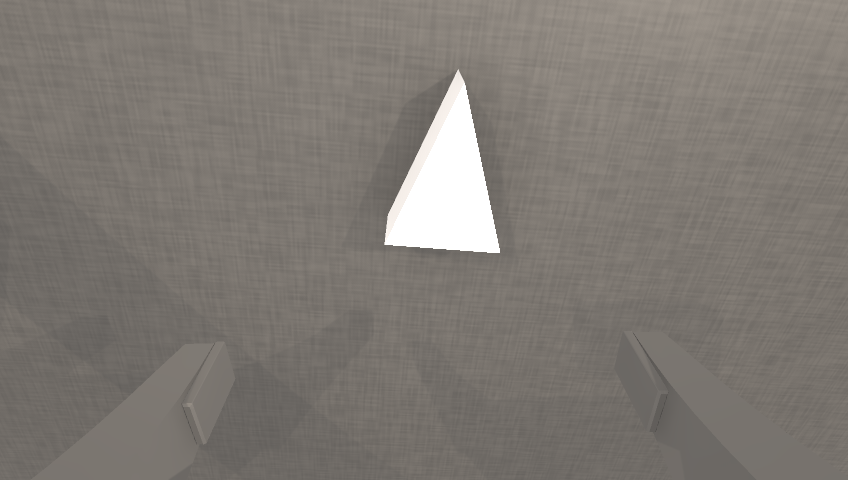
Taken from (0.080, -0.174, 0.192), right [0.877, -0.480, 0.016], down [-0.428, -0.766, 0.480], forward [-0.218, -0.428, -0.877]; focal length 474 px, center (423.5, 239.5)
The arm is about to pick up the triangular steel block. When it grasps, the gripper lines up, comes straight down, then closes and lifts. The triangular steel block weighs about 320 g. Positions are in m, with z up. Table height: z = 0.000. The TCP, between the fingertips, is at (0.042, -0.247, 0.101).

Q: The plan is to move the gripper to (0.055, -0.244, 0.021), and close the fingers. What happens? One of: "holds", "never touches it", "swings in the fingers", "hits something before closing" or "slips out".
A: holds

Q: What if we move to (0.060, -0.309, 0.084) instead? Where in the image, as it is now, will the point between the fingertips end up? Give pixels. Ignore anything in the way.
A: (559, 422)

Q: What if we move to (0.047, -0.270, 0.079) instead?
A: (473, 348)

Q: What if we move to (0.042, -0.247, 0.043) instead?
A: (421, 242)

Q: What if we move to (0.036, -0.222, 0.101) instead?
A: (349, 294)
